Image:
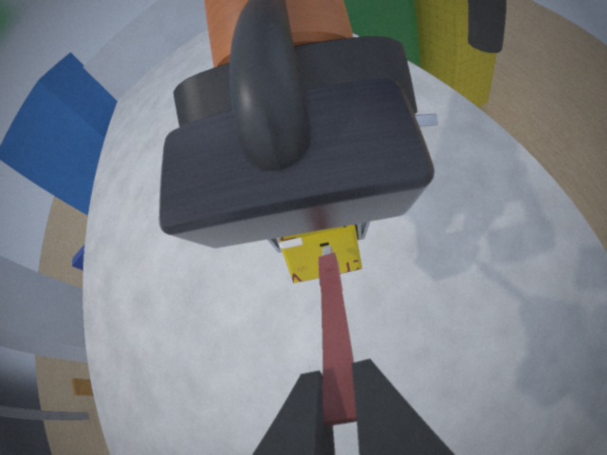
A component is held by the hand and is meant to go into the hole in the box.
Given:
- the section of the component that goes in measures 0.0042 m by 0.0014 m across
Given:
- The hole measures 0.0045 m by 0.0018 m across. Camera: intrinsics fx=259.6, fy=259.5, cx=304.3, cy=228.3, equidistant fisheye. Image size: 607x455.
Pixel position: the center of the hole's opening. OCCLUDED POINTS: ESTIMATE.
(324, 244)
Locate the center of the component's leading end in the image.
(326, 247)
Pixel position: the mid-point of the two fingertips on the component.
(339, 374)
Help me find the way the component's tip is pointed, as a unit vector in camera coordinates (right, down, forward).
[0.02, -0.42, 0.91]
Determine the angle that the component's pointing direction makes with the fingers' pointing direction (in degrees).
1
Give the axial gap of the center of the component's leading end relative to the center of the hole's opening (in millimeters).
6.0
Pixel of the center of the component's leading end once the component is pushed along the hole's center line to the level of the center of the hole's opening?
(326, 240)
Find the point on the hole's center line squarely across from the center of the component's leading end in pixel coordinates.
(325, 251)
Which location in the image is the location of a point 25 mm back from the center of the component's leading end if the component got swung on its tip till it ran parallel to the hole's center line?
(331, 284)
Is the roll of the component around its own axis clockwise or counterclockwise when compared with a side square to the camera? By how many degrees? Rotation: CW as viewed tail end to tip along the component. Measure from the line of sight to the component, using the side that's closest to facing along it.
Unclear from this view: somewhere between 3° clockwise and 26° counterclockwise. A closer look or another angle would help.
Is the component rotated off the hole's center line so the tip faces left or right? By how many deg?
0°
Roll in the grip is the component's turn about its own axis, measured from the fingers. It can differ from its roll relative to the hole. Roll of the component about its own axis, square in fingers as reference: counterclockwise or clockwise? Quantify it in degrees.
Hard to tell from this view: probably between 6° clockwise and 23° counterclockwise. A closer look or another angle would help.
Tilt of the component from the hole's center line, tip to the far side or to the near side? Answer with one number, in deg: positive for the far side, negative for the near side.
+1
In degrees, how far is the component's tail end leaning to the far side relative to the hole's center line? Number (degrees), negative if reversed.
-1
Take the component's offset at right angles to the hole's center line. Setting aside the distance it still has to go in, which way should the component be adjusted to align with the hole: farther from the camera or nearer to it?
Farther
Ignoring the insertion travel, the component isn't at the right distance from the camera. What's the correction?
Move it farther from the camera.
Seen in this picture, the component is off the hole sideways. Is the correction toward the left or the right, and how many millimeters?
Toward the left, 1.0 mm
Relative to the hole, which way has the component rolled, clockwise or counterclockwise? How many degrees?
Unclear from this view: somewhere between 16° clockwise and 12° counterclockwise. A closer look or another angle would help.
